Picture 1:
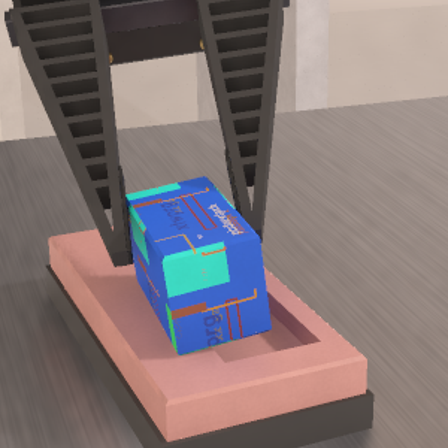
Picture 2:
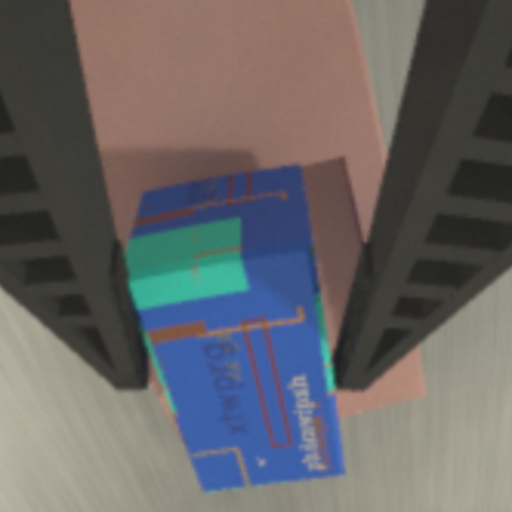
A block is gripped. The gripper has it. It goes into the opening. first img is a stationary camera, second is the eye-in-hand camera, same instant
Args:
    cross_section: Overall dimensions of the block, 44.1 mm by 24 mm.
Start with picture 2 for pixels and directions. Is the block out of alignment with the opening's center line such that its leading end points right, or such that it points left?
Right
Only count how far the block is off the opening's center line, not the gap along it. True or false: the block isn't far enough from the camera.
True
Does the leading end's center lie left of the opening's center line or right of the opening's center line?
Left
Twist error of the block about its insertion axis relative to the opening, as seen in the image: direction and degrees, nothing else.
clockwise 5°
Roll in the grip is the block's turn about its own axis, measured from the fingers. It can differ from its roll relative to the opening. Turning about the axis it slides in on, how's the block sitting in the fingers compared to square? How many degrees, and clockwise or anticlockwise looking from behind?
12 degrees anticlockwise
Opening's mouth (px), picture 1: (236, 313)
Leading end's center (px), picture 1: (201, 306)
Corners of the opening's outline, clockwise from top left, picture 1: (161, 288), (246, 272), (321, 341), (224, 362)
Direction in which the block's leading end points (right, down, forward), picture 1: [0.12, 0.91, 0.41]
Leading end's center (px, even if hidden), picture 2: (247, 287)
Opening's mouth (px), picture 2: (299, 289)
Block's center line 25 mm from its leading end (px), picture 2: (248, 380)
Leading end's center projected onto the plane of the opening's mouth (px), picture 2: (246, 282)
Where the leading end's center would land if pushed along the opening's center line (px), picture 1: (201, 312)
